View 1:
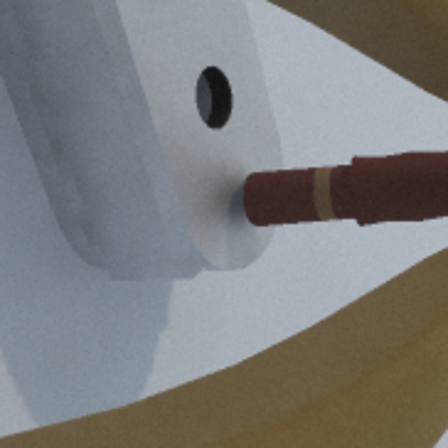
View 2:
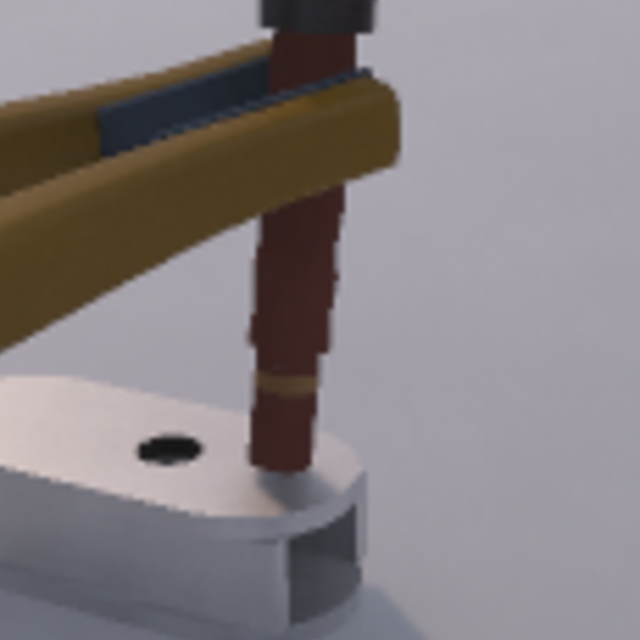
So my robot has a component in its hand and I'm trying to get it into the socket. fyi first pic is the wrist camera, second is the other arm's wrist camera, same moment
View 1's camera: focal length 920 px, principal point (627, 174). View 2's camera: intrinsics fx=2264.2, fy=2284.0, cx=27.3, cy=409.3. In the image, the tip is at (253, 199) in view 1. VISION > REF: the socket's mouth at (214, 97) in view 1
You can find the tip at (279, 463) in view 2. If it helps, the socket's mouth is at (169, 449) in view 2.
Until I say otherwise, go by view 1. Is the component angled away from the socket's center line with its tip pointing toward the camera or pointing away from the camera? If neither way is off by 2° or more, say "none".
toward
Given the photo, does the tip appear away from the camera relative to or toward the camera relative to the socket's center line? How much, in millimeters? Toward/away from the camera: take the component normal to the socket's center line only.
away, 6.7 mm
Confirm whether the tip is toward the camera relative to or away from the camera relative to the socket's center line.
away
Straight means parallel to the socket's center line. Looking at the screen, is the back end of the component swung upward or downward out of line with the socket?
upward
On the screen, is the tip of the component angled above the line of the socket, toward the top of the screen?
No
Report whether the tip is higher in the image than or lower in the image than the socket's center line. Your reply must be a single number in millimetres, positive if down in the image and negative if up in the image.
+15.0
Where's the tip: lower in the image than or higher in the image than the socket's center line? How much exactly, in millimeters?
lower, 15.0 mm
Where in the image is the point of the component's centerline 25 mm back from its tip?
(421, 185)
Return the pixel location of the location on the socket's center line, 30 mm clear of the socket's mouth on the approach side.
(417, 91)
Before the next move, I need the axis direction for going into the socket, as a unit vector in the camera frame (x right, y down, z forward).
[-0.99, 0.02, 0.13]
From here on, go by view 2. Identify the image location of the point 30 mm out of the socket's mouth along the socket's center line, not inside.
(157, 233)
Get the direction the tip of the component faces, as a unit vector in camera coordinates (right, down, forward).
[-0.05, 0.96, 0.27]
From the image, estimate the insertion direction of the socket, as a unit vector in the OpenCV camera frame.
[0.08, 0.91, 0.41]
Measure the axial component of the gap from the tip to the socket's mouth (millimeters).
1.3 mm
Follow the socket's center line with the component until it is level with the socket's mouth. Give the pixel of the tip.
(279, 473)
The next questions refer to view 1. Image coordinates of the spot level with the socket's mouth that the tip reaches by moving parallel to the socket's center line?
(244, 199)
